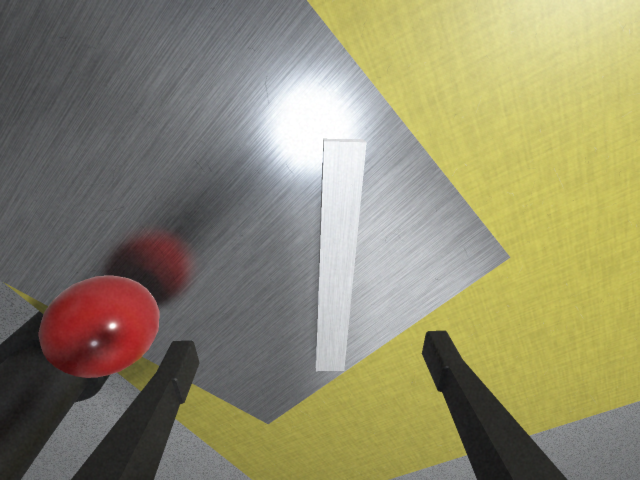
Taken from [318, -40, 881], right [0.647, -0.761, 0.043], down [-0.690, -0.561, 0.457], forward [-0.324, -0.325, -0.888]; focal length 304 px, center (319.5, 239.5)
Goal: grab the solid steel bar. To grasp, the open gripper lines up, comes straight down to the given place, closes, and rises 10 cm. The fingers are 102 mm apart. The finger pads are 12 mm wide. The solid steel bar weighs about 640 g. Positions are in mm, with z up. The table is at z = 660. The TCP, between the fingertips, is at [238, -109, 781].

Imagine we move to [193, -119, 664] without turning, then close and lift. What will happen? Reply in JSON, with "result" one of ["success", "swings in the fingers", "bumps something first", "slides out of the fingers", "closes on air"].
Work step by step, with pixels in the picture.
Open fingertips: [222, 279] and [343, 275]
Their height above the table: 4 mm
Way in: a finger hits the solid steel bar at [352, 287].
Answer: {"result": "bumps something first"}

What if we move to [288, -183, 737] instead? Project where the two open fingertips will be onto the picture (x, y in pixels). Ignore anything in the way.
[373, 301] and [540, 295]

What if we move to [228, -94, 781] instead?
[156, 349] and [386, 340]
